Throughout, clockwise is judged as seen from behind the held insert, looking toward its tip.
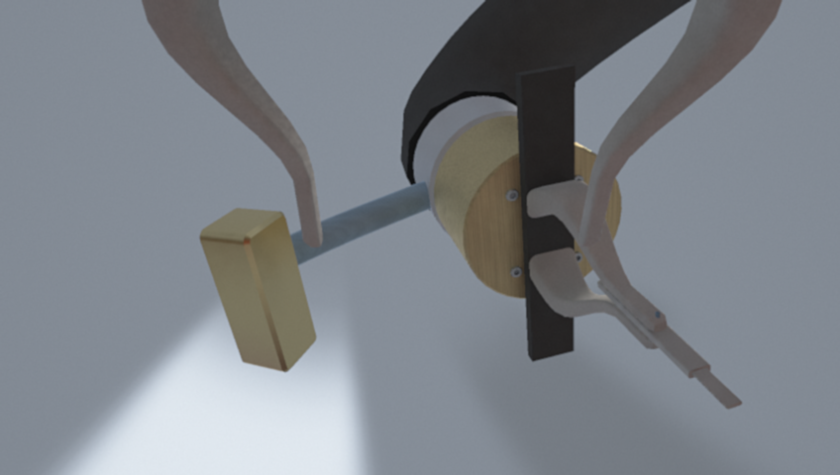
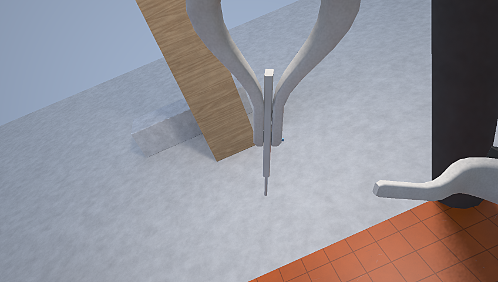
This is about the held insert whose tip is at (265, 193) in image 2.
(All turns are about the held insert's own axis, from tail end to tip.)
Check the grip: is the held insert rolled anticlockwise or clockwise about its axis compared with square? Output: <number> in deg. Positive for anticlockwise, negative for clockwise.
-6
